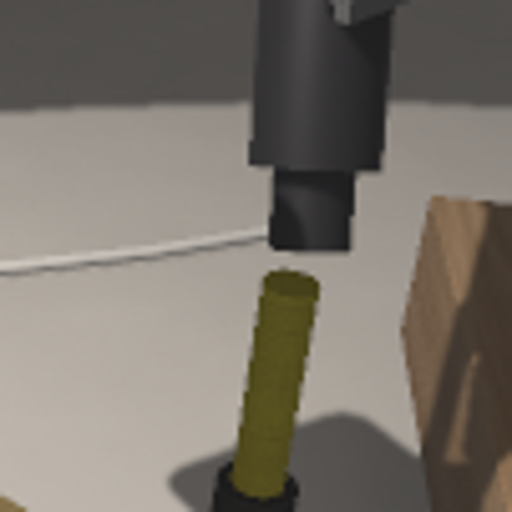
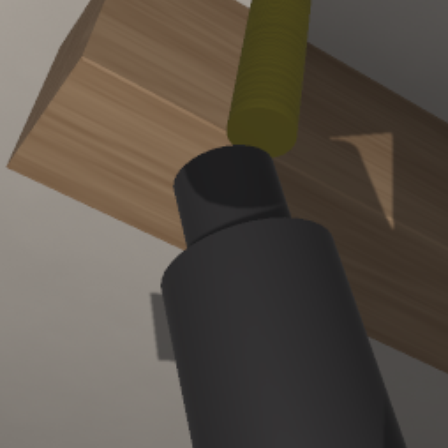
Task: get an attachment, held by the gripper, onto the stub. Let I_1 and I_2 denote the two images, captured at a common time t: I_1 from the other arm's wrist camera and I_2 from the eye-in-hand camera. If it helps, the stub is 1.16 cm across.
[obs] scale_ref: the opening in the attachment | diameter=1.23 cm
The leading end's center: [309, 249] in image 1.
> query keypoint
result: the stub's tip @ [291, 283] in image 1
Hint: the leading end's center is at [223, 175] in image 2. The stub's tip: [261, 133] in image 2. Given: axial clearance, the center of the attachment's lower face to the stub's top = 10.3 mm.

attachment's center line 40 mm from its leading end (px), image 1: [323, 43]
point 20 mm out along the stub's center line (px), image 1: [306, 195]
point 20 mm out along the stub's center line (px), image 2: [246, 231]
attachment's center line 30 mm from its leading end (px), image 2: [275, 361]
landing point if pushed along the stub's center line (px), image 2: [232, 127]
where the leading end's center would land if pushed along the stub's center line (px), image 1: [301, 295]
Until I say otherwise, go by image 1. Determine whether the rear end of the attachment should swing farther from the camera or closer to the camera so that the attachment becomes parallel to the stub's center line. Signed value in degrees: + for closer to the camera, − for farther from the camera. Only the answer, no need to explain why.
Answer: 21.8
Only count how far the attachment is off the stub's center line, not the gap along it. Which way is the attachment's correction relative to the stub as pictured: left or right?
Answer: Left
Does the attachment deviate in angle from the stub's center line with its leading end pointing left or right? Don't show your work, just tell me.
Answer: right
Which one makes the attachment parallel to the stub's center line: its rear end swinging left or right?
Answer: right
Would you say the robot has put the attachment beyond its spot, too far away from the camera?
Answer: No
